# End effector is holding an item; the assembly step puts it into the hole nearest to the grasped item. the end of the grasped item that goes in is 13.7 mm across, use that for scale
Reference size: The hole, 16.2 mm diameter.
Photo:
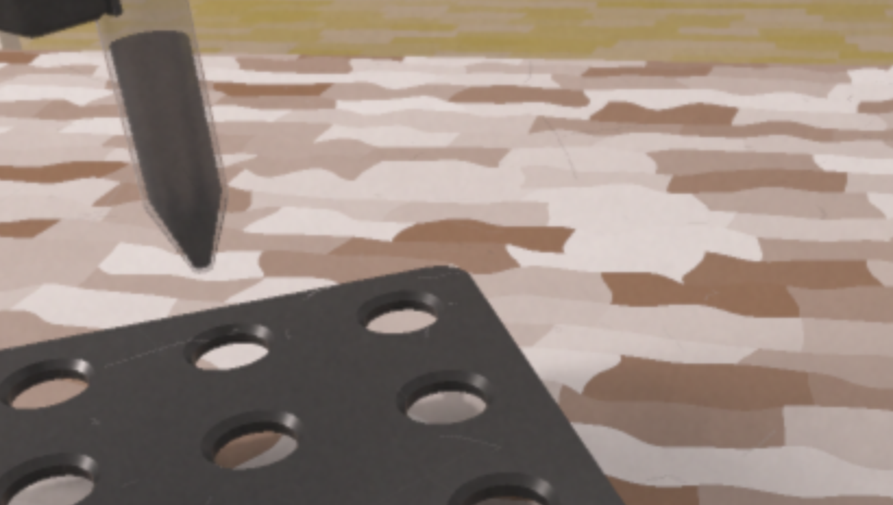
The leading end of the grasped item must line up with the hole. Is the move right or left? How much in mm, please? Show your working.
Leading end at (202, 269), hole at (252, 438)
Gap along the axis ≈ 35.5 mm
Pushed straight in, it lands at (244, 442)
Its miss has a component of 8.9 px left
Scale that way ≈ 5.48 px/mm
Offset = 8.9 / 5.48 = 1.6 mm
Answer: 1.6 mm right

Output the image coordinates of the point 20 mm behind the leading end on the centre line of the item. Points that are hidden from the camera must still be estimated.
(175, 153)

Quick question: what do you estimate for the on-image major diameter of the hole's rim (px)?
88

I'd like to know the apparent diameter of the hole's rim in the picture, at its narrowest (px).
46

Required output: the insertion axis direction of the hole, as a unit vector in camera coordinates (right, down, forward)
[0.05, 0.80, 0.60]

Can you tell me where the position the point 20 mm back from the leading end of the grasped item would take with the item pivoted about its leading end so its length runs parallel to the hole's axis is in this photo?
(174, 153)

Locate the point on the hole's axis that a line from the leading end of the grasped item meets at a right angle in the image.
(212, 265)
